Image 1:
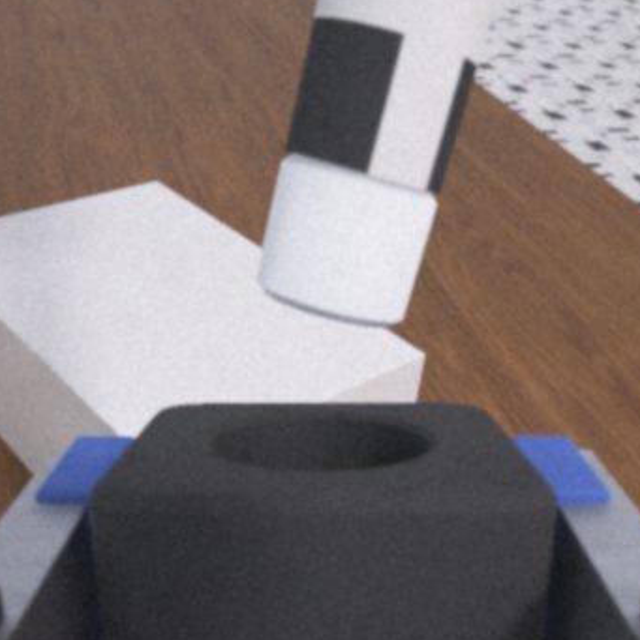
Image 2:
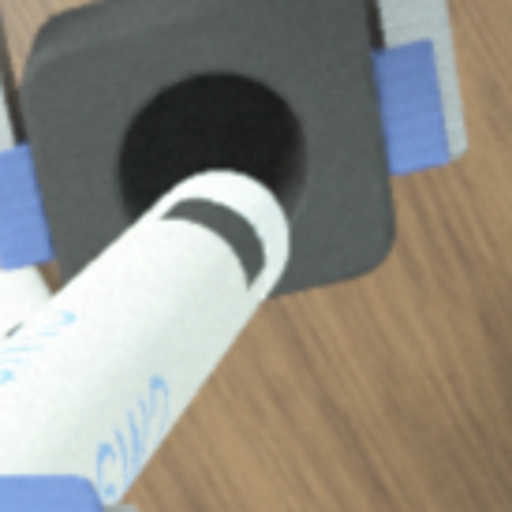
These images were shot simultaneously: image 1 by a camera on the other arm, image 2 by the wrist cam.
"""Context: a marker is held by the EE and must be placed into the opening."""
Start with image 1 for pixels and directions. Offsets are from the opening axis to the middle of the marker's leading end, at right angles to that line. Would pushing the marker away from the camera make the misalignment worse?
Yes
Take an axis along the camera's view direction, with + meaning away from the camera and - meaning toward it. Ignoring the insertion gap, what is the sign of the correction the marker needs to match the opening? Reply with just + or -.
-
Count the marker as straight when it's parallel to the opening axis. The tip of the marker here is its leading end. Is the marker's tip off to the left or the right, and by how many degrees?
The left, 14.7°
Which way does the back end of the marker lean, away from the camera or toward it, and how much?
Toward the camera, 3.7 degrees.
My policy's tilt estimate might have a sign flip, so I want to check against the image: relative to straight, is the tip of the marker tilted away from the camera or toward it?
The tip is tilted away from the camera.
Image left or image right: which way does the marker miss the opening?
Image right
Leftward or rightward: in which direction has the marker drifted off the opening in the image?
Rightward
